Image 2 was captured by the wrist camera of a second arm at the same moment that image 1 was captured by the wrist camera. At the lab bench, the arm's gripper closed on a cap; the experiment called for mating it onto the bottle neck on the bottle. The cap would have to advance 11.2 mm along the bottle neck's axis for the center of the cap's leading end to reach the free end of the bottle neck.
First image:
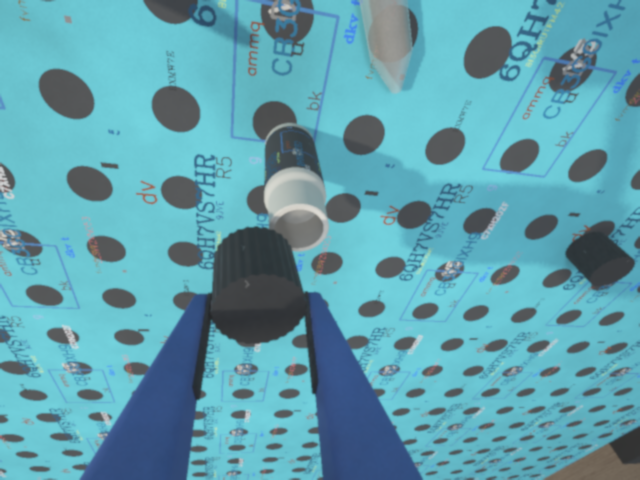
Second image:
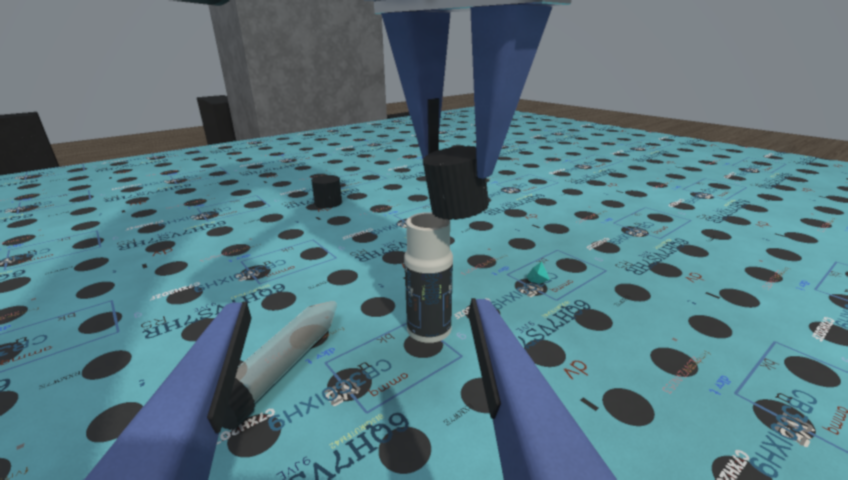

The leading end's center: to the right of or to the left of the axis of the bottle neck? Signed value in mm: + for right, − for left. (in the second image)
17.2
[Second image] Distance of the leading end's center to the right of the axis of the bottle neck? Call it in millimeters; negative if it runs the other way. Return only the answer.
17.2
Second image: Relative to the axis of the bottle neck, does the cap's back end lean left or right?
left
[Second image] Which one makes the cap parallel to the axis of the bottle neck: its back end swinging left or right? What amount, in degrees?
9° right
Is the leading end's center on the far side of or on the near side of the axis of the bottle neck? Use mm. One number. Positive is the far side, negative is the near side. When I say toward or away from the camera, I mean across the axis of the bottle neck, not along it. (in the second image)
-7.7
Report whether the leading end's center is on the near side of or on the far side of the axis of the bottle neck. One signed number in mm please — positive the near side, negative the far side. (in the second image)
7.7
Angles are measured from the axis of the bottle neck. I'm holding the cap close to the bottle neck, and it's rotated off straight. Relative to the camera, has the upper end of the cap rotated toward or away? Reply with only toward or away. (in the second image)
toward
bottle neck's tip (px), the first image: (299, 229)
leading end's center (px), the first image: (254, 260)
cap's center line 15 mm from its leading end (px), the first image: (257, 284)
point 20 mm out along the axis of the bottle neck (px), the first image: (302, 264)
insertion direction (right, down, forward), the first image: [-0.09, -0.65, 0.75]
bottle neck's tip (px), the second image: (428, 220)
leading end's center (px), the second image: (460, 207)
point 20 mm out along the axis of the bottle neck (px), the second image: (428, 186)
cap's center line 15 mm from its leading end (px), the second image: (456, 180)
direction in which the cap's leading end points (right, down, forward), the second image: [0.17, 0.87, 0.46]
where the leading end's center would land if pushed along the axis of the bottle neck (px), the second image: (459, 226)
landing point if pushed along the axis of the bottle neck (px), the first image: (255, 241)
